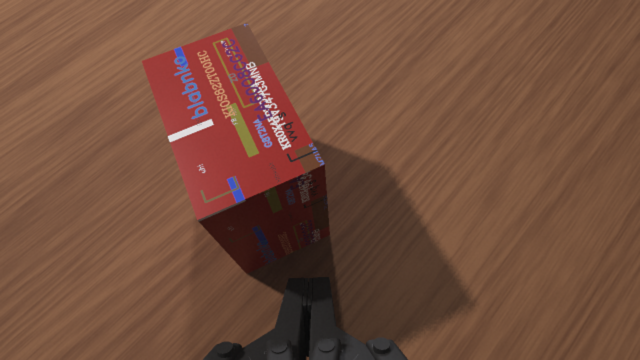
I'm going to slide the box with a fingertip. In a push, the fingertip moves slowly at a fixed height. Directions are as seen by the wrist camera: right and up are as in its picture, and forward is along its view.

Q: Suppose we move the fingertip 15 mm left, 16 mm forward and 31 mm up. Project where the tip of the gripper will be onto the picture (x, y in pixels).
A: (274, 214)

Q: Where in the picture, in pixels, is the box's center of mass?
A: (246, 158)

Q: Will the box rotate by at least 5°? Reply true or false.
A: false

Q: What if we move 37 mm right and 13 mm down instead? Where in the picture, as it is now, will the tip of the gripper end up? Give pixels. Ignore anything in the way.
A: (411, 339)

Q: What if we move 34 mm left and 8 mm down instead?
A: (219, 325)

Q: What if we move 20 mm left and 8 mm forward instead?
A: (260, 296)

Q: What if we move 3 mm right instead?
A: (318, 303)

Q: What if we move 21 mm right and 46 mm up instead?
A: (367, 178)

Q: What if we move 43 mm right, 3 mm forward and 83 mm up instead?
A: (424, 80)
